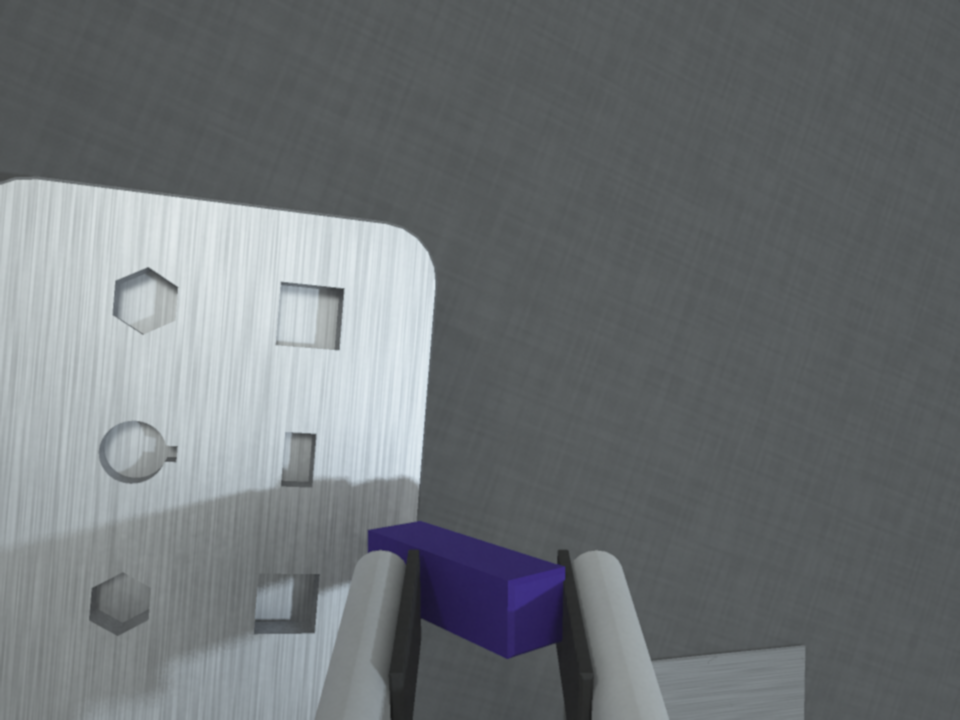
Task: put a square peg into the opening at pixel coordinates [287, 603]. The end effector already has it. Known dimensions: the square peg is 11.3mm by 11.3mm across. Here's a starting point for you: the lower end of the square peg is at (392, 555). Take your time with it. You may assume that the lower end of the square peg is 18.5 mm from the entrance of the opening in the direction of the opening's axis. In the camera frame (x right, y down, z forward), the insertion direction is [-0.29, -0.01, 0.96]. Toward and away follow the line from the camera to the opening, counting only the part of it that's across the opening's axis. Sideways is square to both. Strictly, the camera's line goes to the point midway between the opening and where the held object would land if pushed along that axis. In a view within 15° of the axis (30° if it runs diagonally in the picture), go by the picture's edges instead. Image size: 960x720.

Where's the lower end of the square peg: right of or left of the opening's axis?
right
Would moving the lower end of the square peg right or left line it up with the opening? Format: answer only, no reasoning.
left
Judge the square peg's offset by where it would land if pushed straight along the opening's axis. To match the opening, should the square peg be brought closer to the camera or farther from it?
Farther
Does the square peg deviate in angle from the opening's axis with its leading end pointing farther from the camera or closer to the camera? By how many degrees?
12° closer
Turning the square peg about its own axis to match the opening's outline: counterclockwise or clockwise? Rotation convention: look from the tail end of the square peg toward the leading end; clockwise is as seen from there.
clockwise
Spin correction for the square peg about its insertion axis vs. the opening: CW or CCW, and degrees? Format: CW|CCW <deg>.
CW 5
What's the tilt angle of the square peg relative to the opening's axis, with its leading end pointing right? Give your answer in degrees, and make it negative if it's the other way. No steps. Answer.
-19
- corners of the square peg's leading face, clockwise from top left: (368, 532), (414, 524), (414, 577), (368, 587)
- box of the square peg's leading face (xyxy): [368, 524, 414, 587]
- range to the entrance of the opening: 17.7 cm
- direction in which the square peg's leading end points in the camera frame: [-0.63, -0.04, 0.77]
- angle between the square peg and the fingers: 41°
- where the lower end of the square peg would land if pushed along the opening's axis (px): (374, 534)
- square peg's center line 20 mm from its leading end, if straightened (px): (416, 583)
